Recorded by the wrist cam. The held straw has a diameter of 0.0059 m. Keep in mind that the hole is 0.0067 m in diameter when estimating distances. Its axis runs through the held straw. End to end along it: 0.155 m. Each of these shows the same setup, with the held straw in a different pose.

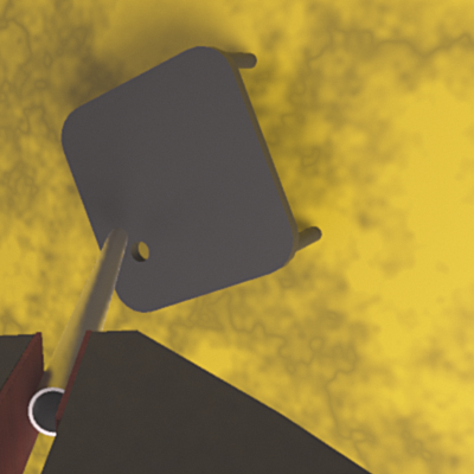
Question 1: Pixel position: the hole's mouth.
[139, 251]

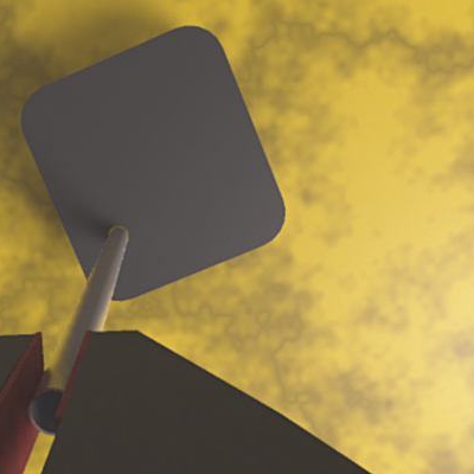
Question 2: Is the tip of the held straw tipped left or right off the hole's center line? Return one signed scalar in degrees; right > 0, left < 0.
0.0
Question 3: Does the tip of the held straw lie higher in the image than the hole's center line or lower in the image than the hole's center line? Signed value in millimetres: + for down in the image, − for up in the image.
0
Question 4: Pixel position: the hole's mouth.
[118, 237]

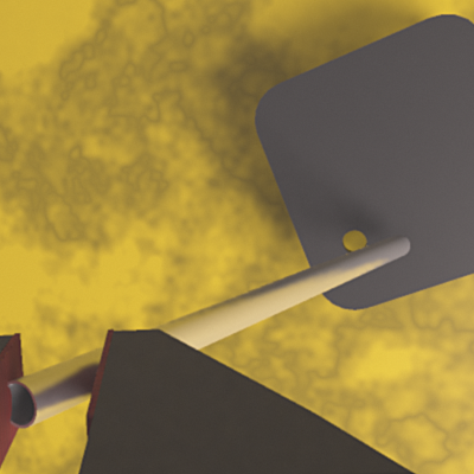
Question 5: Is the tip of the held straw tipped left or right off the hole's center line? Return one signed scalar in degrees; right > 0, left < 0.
17.5
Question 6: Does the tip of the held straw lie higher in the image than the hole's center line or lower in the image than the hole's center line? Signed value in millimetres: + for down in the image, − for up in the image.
-1
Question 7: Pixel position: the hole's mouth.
[354, 242]

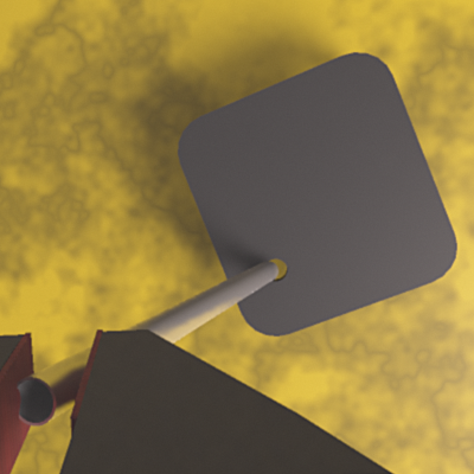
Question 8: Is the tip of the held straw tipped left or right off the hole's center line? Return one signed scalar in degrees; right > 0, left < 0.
10.7
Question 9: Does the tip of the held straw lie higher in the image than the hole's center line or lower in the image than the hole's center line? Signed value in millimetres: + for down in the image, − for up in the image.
0
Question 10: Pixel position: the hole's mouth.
[275, 270]

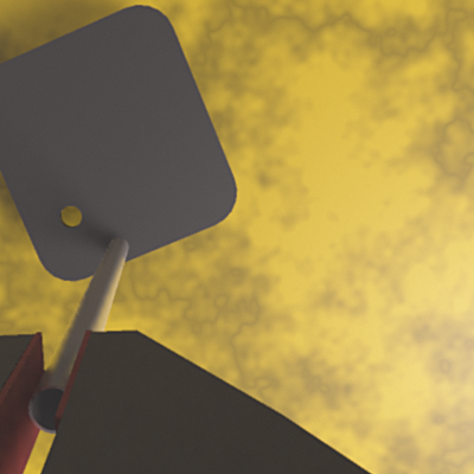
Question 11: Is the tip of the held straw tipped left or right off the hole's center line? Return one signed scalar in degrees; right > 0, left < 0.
0.0
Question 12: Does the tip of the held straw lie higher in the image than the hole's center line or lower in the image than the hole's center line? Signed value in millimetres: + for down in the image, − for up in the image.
9
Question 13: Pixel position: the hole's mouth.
[70, 216]

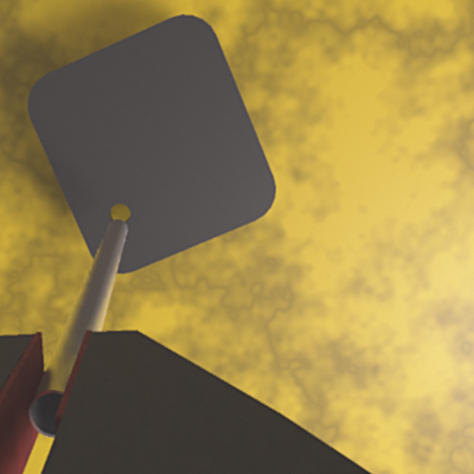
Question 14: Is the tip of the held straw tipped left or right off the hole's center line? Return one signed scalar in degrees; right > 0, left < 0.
0.0
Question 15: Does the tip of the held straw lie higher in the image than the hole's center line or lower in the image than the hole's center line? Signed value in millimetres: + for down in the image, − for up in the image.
2
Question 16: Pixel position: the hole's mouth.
[119, 214]

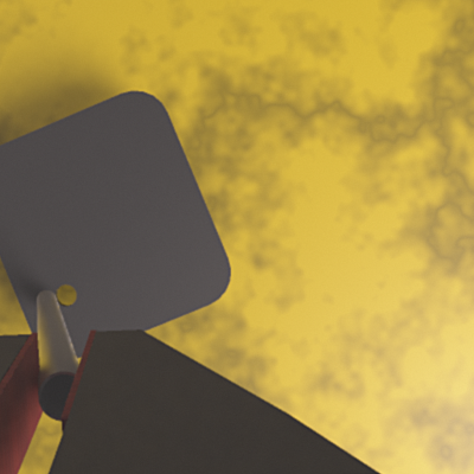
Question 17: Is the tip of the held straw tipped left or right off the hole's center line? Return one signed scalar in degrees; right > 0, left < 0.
-8.9
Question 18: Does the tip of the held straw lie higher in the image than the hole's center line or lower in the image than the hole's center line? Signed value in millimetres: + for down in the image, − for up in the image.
1
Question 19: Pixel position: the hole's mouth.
[65, 295]
